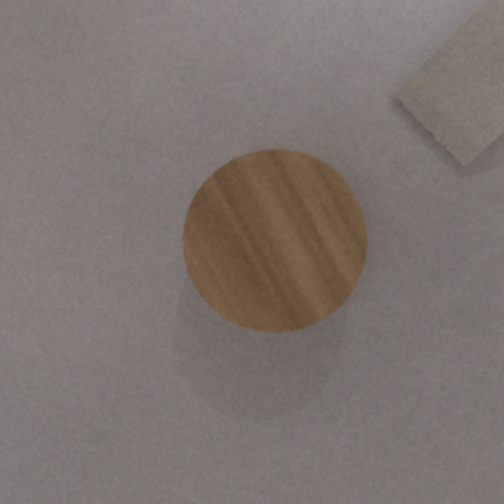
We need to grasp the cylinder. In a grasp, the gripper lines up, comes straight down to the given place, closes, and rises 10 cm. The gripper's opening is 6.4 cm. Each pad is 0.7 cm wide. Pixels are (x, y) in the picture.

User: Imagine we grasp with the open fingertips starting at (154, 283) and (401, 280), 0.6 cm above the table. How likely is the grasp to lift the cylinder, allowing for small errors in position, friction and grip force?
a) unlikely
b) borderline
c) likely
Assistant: b
